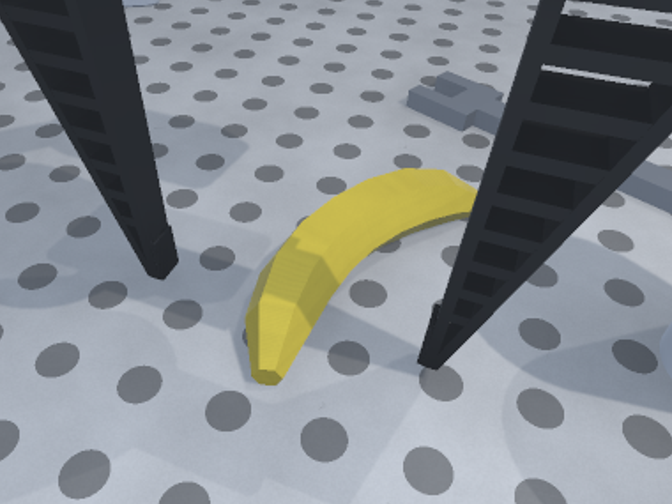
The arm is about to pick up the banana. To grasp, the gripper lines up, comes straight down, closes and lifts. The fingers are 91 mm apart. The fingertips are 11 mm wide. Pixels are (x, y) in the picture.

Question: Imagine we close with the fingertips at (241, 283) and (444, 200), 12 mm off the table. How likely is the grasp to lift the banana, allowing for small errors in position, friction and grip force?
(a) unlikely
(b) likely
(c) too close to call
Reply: a
